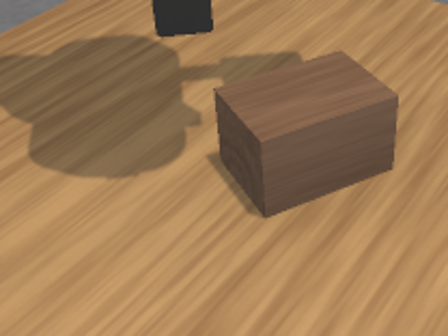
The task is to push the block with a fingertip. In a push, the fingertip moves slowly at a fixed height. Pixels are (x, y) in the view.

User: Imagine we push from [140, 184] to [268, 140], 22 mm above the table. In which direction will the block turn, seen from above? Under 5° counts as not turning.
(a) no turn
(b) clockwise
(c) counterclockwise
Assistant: a
